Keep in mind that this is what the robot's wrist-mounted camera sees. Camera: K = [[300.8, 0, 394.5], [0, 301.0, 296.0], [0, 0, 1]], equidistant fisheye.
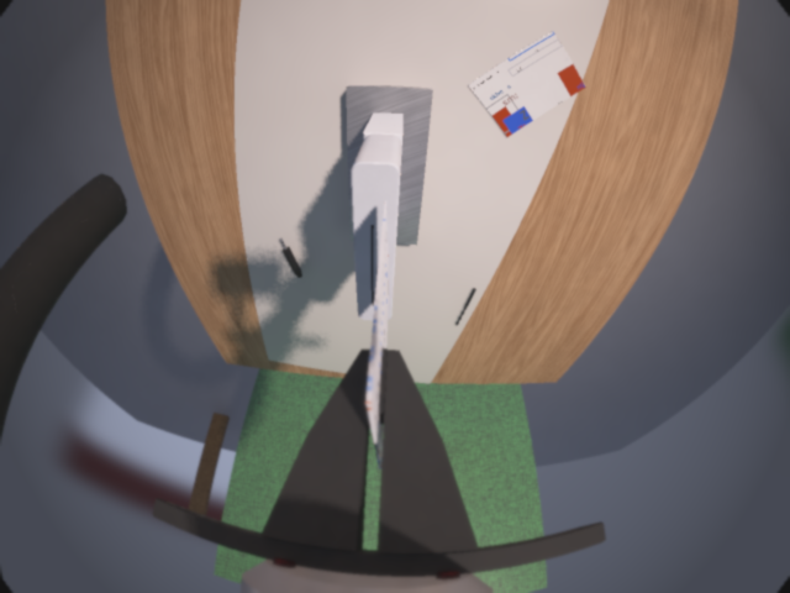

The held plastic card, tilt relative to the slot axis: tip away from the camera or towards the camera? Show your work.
Tip at (387, 254)
50 mm back along its center line: (381, 342)
If it were straight, that would be at (380, 345)
The difference has a component of 2.8 px towards the camera
At about 1.73 px/mm, that's 2.8 / 1.73 = 1.6 mm
Its rear end leans asin(1.6 / 50) = 2° that way, so its tip points away from the camera
Answer: Away
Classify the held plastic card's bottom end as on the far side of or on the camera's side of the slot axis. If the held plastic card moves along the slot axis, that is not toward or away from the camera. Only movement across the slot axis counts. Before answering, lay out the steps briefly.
Tip at (387, 254), slot at (372, 270)
Gap along the axis ≈ 8.6 mm
Pushed straight in, it lands at (387, 243)
Its miss has a component of 28.0 px towards the camera
Scale that way ≈ 1.59 px/mm
Offset = 28.0 / 1.59 = 17.6 mm
Answer: Camera's side
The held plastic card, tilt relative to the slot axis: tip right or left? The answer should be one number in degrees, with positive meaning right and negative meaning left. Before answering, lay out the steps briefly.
Tip at (387, 254)
50 mm back along its center line: (381, 342)
If it were straight, that would be at (380, 345)
The difference has a component of 1.0 px right
At about 2.98 px/mm, that's 1.0 / 2.98 = 0.3 mm
Its rear end leans asin(0.3 / 50) = 0° that way
Answer: 0
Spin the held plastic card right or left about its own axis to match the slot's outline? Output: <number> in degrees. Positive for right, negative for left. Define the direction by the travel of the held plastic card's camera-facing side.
3
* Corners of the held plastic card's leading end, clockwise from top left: (385, 203), (387, 203), (388, 295), (387, 295)
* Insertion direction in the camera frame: [0.03, -0.71, 0.70]
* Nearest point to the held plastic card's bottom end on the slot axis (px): (370, 281)
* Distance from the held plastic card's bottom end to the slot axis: 18.7 mm
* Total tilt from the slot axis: 2°
